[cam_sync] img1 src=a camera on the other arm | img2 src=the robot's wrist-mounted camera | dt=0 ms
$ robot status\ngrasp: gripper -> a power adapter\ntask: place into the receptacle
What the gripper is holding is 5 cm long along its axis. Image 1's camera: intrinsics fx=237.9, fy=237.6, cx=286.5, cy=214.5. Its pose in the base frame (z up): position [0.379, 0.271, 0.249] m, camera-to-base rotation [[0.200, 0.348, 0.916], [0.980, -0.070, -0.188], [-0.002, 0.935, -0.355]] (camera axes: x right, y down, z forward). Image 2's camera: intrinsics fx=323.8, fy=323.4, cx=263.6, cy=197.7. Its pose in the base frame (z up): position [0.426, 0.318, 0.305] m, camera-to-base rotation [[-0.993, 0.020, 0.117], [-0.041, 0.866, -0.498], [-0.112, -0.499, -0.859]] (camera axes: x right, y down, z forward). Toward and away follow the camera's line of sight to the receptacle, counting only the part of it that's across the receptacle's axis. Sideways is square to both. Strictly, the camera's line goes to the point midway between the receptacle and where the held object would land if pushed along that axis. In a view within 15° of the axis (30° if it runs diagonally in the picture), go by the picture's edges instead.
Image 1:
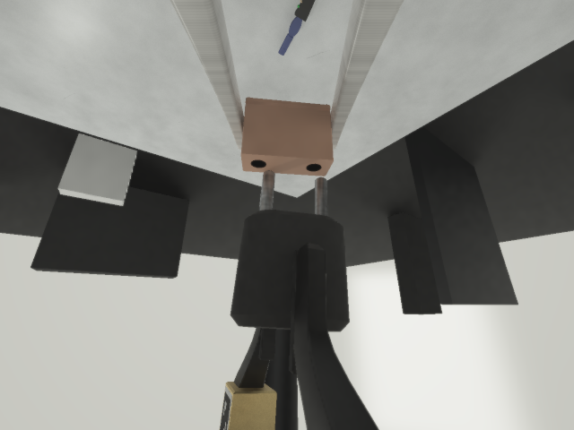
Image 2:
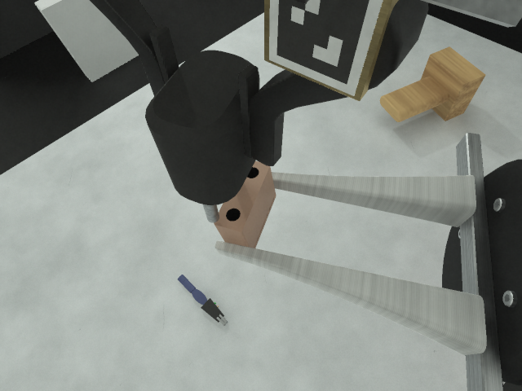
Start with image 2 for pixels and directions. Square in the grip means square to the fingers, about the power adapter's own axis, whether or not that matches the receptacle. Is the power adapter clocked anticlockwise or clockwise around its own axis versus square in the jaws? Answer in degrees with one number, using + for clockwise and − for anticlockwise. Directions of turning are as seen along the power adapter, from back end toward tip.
-12
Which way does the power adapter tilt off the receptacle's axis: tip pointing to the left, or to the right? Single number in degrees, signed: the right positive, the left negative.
-7
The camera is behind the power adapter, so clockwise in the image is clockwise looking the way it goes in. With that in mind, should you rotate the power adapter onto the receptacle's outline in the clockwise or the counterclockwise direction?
Rotate it in the counterclockwise direction.
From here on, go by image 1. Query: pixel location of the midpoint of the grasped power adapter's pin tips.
(295, 176)
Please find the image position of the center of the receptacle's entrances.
(286, 165)
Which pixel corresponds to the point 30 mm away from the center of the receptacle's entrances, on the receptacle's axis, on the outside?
(285, 253)
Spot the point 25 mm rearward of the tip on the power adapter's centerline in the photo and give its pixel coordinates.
(292, 241)
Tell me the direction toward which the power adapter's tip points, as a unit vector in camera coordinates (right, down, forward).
[0.05, -0.89, 0.45]
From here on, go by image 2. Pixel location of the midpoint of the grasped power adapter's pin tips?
(225, 196)
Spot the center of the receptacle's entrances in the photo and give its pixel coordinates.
(243, 192)
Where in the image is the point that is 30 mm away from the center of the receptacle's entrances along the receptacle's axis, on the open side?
(223, 139)
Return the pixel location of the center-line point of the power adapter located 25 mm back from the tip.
(216, 153)
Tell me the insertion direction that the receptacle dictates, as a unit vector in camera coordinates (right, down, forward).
[0.14, 0.51, 0.85]
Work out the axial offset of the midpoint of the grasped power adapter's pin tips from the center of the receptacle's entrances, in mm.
1 mm
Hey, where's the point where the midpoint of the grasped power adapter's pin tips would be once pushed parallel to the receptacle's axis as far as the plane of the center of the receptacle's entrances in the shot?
(225, 198)
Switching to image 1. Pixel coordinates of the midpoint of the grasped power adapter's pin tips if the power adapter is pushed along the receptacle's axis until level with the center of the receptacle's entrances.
(295, 174)
